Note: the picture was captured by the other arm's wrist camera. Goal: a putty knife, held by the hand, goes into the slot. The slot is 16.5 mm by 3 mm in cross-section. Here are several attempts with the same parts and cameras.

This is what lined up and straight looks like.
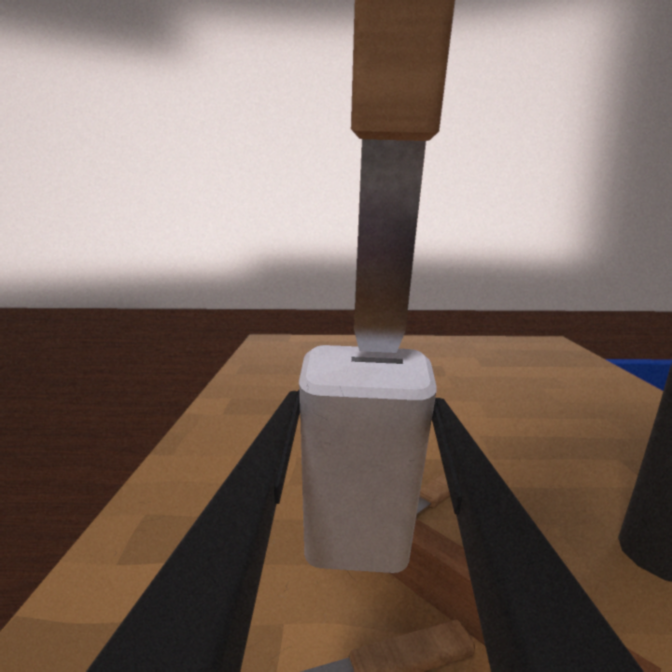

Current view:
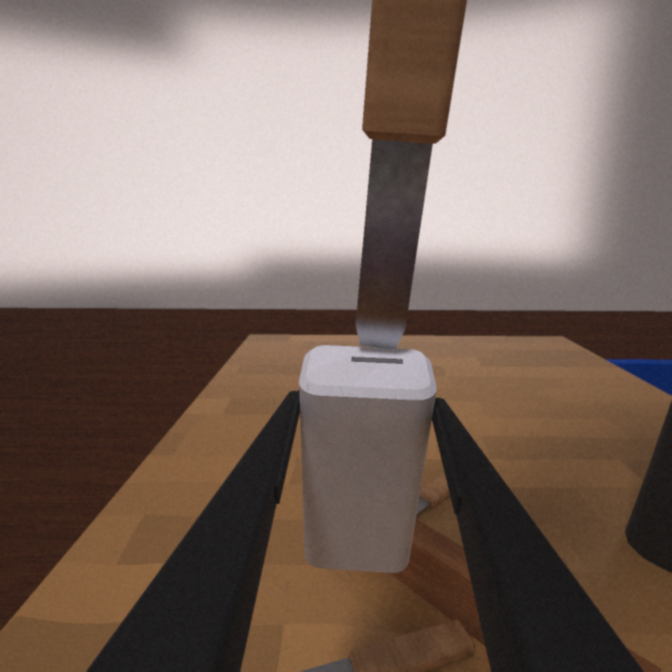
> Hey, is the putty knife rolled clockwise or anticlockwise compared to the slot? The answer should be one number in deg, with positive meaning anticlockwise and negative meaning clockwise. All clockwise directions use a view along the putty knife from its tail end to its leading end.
-2
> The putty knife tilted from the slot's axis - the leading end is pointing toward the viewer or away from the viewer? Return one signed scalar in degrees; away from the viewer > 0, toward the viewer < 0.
-2
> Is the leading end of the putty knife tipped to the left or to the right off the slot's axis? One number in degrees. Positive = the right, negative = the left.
-2

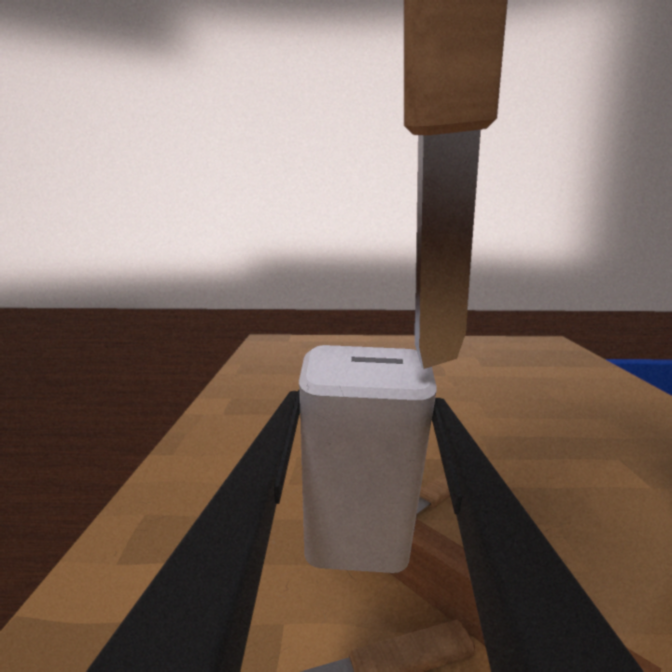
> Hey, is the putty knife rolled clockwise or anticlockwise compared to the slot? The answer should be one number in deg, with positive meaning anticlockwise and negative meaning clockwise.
27
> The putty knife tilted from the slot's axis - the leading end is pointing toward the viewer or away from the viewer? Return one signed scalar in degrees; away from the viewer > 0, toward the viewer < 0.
-1
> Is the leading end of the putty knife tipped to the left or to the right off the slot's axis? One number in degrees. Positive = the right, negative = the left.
5

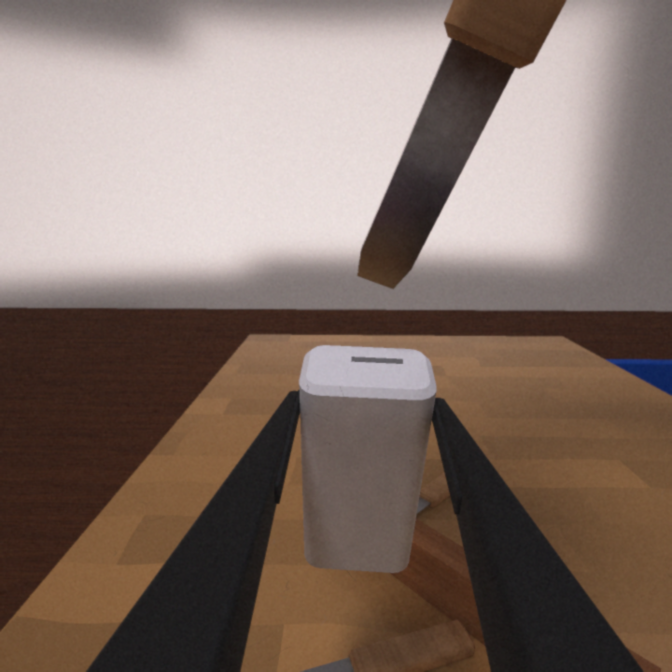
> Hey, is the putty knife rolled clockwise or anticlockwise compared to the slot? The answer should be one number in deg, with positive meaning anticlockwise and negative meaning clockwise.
0
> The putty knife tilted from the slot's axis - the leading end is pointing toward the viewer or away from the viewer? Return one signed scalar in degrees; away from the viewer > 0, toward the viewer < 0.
3
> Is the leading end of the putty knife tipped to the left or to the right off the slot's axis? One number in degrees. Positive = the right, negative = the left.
-20
